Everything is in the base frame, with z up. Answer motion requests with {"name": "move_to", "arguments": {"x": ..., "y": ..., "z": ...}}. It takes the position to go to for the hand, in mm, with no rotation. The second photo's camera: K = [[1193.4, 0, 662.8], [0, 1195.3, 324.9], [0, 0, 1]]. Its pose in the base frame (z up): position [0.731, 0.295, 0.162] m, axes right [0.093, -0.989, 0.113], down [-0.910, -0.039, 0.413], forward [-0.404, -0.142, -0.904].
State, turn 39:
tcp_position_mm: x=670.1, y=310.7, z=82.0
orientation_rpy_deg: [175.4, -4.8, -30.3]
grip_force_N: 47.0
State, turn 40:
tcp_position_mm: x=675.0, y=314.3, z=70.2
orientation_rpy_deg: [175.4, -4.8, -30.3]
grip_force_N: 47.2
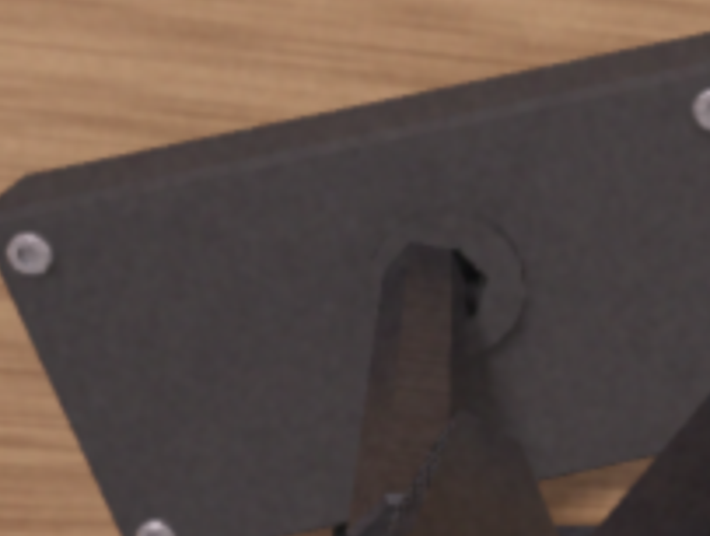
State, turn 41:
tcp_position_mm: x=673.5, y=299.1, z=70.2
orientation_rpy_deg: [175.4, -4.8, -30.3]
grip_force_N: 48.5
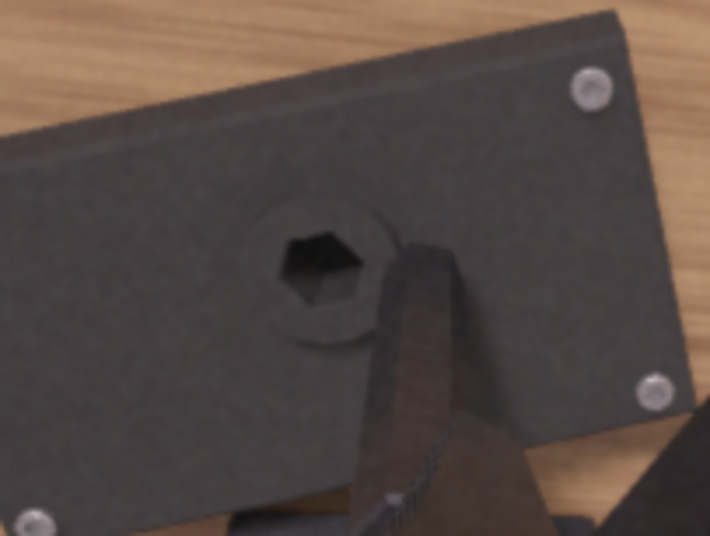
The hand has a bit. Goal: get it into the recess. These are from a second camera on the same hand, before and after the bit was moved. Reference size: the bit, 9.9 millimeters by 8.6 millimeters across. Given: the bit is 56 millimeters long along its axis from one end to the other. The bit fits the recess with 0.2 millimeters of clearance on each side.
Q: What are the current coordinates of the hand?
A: x=673.5, y=299.1, z=70.2

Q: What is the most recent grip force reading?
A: 48.5 N

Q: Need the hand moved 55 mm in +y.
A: {"name": "move_to", "arguments": {"x": 673.5, "y": 354.1, "z": 70.2}}
